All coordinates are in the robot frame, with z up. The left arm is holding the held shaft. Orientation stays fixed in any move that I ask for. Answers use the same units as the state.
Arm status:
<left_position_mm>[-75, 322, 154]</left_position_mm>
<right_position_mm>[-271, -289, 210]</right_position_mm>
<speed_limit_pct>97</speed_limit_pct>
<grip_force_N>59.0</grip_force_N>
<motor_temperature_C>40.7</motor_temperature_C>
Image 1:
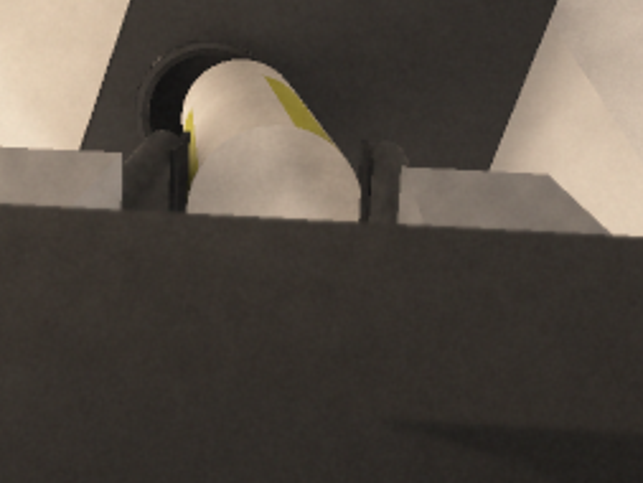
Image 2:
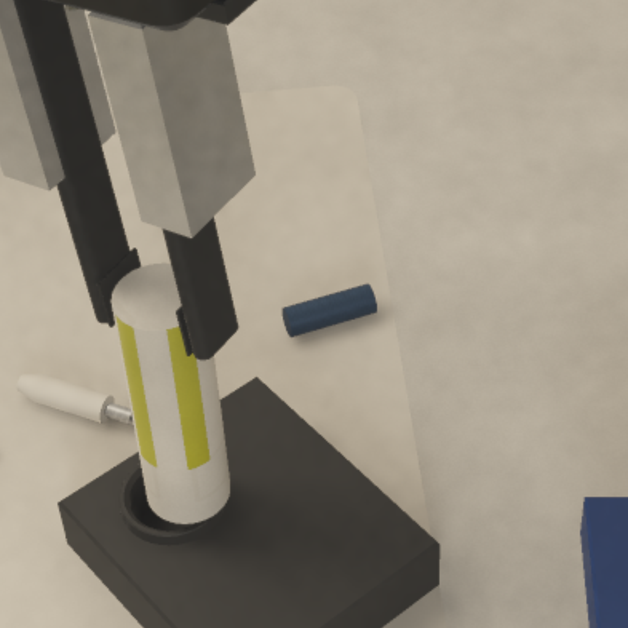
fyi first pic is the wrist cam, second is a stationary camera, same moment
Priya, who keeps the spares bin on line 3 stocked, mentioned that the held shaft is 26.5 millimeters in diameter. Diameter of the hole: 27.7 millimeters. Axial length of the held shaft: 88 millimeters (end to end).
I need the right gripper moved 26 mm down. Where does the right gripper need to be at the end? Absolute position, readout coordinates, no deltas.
[-271, -289, 184]
